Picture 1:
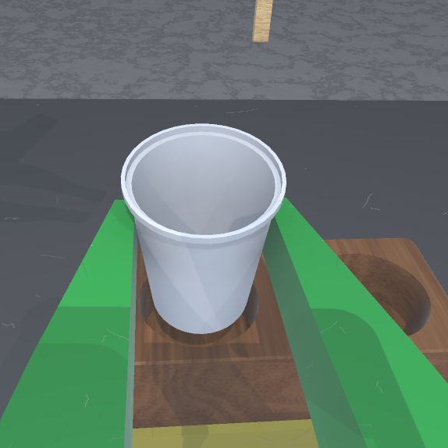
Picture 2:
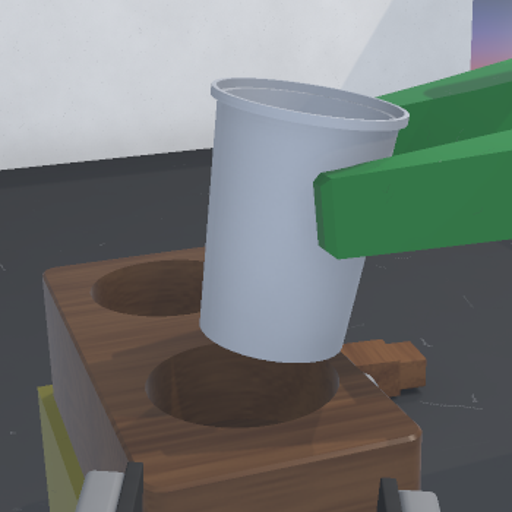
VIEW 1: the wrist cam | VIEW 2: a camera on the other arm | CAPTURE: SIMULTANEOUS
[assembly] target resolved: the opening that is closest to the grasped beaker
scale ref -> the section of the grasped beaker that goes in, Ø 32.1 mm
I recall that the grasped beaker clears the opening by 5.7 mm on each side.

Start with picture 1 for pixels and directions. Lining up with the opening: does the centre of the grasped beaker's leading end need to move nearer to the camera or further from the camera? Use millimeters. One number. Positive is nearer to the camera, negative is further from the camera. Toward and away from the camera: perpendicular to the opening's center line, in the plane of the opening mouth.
-6.9
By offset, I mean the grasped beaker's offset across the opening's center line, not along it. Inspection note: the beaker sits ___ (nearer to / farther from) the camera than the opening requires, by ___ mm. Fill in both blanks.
Nearer to, 6.9 mm
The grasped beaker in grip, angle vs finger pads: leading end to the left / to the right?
right
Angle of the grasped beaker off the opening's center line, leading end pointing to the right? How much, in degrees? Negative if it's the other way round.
1
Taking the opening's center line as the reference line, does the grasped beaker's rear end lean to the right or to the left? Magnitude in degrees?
left, 1°
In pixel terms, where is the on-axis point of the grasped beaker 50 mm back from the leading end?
(203, 183)
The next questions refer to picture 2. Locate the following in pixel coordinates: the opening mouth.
(242, 380)
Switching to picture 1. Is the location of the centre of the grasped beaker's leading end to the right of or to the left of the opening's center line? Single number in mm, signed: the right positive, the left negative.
0.3
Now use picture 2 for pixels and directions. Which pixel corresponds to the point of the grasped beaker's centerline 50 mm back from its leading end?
(308, 112)
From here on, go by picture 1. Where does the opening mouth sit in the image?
(199, 298)
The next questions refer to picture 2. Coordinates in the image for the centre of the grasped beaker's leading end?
(271, 332)
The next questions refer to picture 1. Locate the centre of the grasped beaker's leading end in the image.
(200, 291)
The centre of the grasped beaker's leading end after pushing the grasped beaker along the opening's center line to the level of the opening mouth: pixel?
(199, 312)
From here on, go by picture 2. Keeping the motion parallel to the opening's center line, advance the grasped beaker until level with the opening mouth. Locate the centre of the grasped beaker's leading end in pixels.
(272, 376)
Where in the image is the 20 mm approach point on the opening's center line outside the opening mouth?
(239, 297)
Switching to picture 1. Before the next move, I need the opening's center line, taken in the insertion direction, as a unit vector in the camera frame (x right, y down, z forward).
[-0.03, 0.76, 0.65]
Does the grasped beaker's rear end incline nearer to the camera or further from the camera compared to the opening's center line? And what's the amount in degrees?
nearer, 10°
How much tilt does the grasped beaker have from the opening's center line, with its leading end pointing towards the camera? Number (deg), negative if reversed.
-10
